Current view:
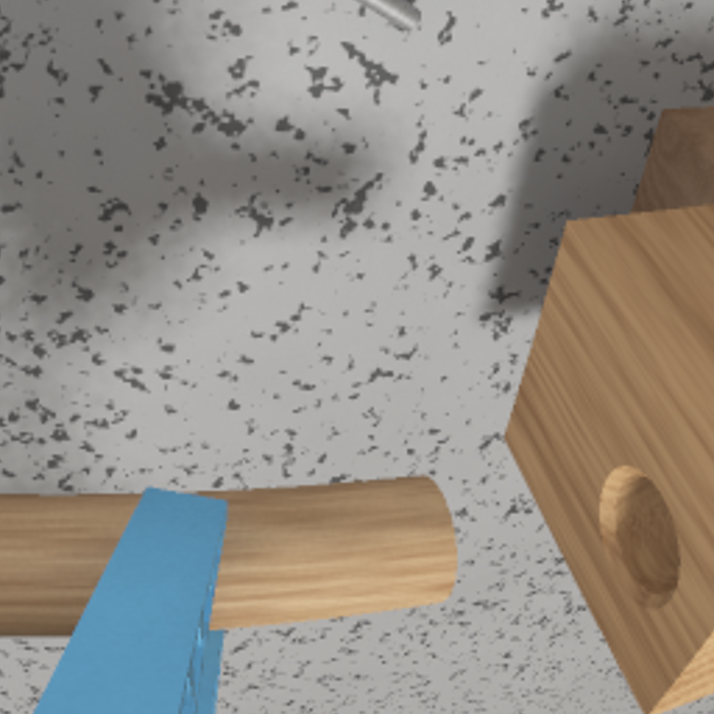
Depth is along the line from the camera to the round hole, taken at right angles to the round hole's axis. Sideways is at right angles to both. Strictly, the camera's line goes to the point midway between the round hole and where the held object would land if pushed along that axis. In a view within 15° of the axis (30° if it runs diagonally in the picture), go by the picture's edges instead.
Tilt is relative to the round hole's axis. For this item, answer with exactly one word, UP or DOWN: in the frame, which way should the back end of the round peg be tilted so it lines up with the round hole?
DOWN
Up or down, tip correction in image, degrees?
Up 3°
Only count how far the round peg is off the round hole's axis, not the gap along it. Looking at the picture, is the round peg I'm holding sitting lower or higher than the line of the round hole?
higher
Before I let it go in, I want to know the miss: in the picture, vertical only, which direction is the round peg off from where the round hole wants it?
Up
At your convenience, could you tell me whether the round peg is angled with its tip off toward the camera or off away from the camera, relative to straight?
Away
